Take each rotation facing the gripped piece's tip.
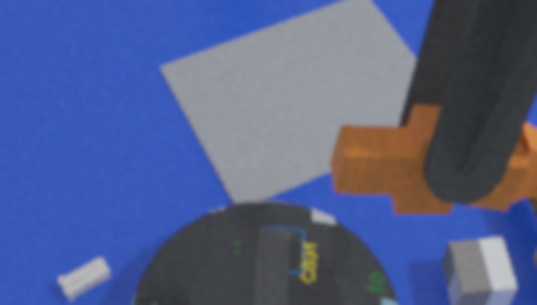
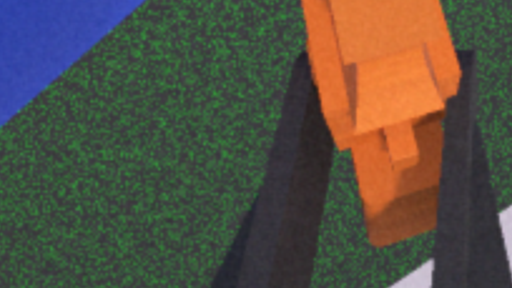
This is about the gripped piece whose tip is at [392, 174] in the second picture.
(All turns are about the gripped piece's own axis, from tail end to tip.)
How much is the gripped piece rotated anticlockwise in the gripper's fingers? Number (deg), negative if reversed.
-19
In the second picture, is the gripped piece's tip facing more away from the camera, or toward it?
Away
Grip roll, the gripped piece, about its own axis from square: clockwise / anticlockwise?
Clockwise
